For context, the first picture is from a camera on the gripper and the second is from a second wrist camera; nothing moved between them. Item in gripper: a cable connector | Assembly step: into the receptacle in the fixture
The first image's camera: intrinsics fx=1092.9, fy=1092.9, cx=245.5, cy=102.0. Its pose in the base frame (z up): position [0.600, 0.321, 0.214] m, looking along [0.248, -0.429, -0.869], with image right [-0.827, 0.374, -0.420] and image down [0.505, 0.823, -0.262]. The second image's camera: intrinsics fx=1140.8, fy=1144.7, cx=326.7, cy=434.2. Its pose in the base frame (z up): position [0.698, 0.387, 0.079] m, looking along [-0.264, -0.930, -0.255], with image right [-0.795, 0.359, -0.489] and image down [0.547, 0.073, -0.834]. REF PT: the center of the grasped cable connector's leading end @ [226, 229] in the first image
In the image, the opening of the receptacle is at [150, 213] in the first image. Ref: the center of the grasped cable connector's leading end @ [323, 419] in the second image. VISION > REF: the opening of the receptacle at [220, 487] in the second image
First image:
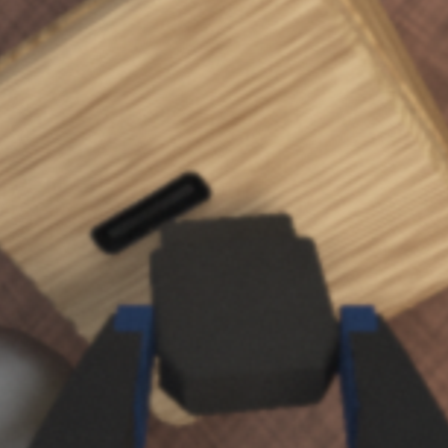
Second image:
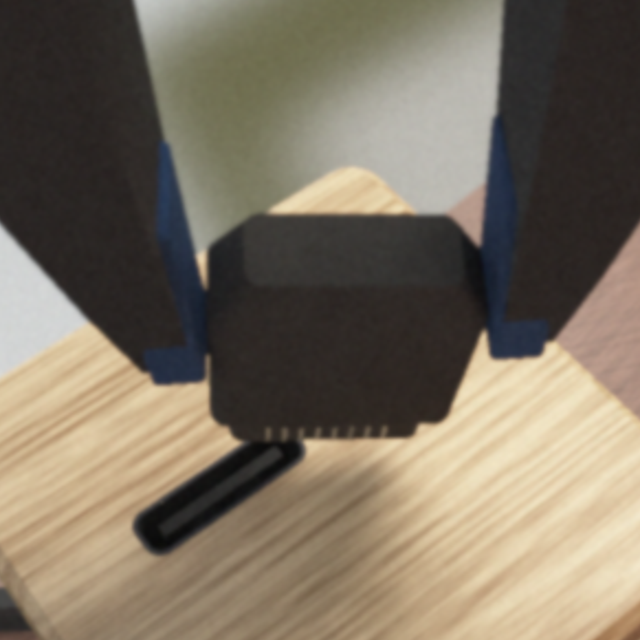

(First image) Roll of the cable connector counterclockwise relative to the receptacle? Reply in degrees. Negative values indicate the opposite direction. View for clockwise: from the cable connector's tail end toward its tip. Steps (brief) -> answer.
Across its tip, its midline runs from [159, 234] to [292, 224]
Matched to the receptacle, that would run from [172, 262] to [281, 195]
So it's rolled about 34° clockwise
Answer: -34
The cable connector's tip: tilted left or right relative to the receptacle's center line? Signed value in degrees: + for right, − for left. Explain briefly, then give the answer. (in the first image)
Tip at [226, 229]
30 mm back along its center line: [248, 354]
If it were straight, that would be at [222, 339]
The difference has a component of 27.7 px right
At about 6.69 px/mm, that's 27.7 / 6.69 = 4.1 mm
Its tail end leans asin(4.1 / 30) = 8° that way, so its tip points left
Answer: -8
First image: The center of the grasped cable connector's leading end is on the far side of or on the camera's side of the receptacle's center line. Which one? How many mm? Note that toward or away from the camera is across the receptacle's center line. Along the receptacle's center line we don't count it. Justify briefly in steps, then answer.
The first image: tip at [226, 229], receptacle at [150, 213]
The second image: tip at [323, 419], receptacle at [220, 487]
Let g be the gap along the axis, d the offset away from the first image's camera, and s the offset to the right in the first image
s ≈ 13.6 mm
In the first image it looks 0.8 mm out along the axis: 0.54 g + 0.84 d - 0.05 s = 0.8
In the second image it looks 4.3 mm out along the axis: 0.48 g - 0.83 d - 0.3 s = 4.3
Solving: g = 9.7 mm, d = -4.5 mm
Answer: camera's side, 4.5 mm
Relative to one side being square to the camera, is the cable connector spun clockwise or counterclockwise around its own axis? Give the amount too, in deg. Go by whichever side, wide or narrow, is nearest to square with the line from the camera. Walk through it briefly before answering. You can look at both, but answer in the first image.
Across its tip, its midline runs from [159, 234] to [292, 224]
Square to the camera, that would run from [160, 241] to [291, 216]
So it's rolled about 8° clockwise
Answer: clockwise, 8°
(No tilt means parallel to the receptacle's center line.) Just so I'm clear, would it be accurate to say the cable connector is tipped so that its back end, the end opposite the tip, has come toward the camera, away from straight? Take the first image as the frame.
No
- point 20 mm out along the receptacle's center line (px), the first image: [140, 278]
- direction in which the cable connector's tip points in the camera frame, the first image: [-0.13, -0.53, 0.84]
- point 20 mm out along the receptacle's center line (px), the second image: [196, 406]
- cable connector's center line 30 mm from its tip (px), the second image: [346, 291]
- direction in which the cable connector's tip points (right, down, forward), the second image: [-0.08, 0.41, 0.91]
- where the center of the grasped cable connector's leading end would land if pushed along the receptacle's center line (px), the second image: [327, 458]
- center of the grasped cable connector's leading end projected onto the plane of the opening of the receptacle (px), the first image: [226, 199]
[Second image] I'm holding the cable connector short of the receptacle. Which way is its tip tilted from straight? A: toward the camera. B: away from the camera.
B
